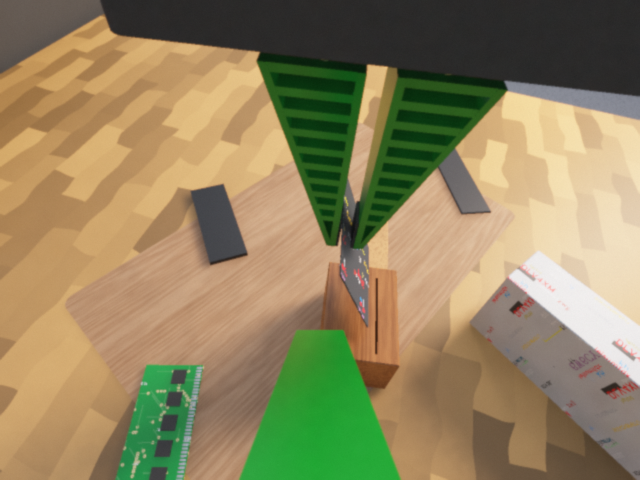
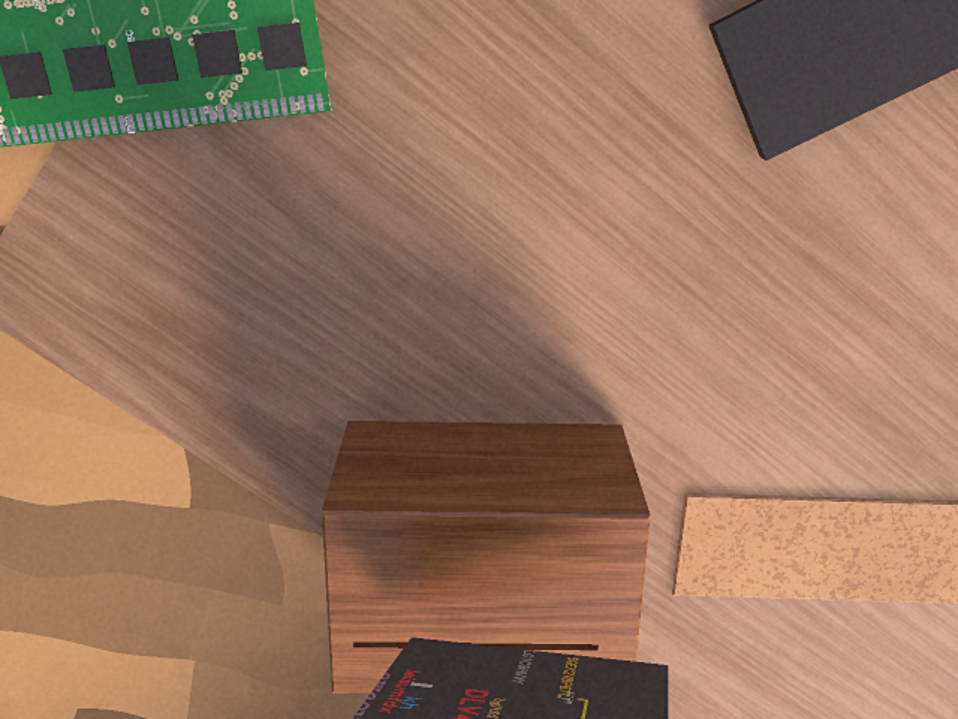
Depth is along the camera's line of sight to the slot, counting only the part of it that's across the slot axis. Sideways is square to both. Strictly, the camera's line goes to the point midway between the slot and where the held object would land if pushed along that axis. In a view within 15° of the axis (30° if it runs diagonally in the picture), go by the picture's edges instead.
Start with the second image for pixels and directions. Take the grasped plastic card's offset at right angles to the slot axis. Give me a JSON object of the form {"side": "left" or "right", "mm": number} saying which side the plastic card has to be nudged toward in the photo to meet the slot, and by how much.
{"side": "left", "mm": 13}

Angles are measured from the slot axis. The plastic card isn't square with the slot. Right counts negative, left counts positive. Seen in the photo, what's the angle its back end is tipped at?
10.8°

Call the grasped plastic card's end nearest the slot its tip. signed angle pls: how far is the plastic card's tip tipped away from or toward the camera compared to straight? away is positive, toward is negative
+18.0°

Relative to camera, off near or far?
Near
